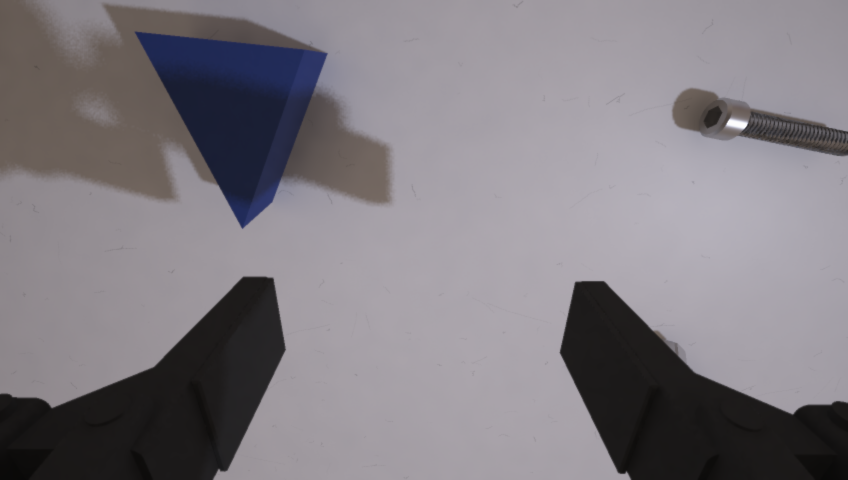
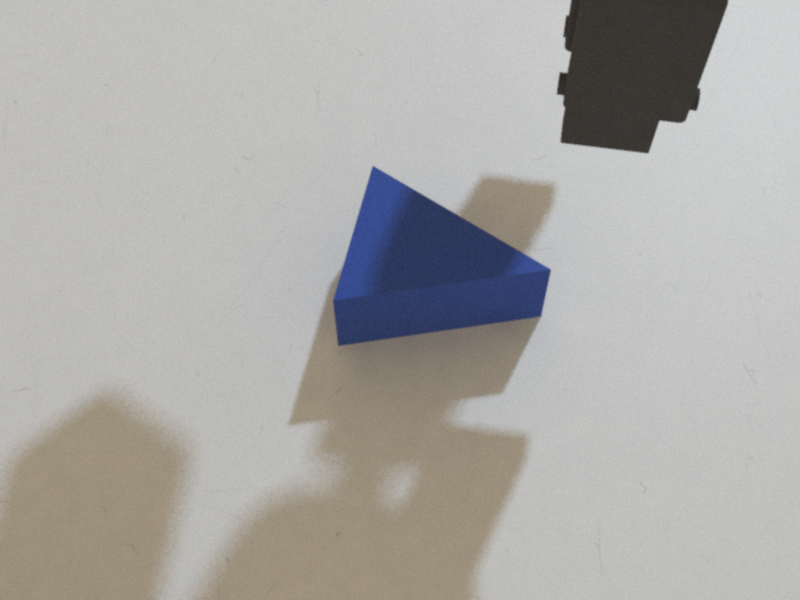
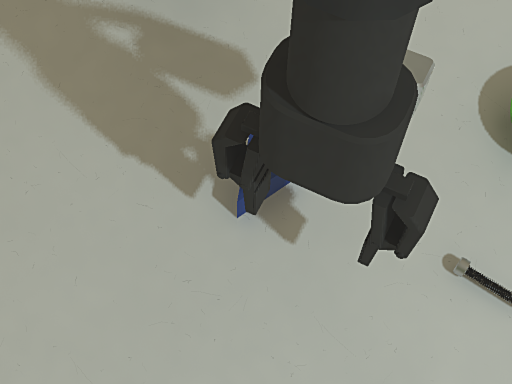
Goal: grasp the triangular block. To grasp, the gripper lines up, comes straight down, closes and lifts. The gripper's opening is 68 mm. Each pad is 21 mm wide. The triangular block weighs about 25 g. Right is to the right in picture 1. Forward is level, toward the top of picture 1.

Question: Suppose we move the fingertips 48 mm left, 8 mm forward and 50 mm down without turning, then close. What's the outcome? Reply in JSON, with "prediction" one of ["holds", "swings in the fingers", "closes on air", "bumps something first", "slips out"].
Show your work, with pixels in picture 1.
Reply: Open fingertips: (187, 210) and (383, 213)
Their height above the table: 9 mm
Way in: clear.
The fingers overlap it by 17 mm from their tips.
Width at the pads: 6 mm
Once gripped, the pads press on it about 20° from head-on.
Weight: about 25 g
Center of mass: (248, 107), 29 mm horizontally from the middle of where it's gripped
The pads can hold that.
Answer: {"prediction": "holds"}

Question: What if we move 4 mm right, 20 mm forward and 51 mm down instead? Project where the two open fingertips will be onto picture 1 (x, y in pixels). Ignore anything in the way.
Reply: (334, 176) and (534, 179)

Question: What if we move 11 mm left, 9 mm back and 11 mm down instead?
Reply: (260, 318) and (509, 321)

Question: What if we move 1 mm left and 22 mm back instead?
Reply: (288, 384) and (547, 387)
